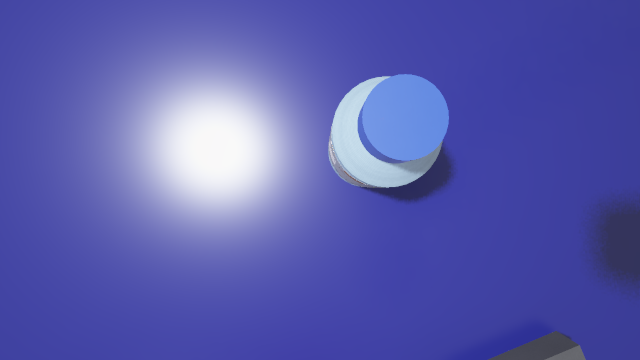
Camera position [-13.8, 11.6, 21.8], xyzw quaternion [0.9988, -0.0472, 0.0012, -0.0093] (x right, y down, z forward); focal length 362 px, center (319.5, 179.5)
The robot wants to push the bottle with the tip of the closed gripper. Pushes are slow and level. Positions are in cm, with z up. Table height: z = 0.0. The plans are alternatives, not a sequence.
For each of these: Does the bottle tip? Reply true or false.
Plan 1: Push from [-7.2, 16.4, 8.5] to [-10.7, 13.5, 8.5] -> true
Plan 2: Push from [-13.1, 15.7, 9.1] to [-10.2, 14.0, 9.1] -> true
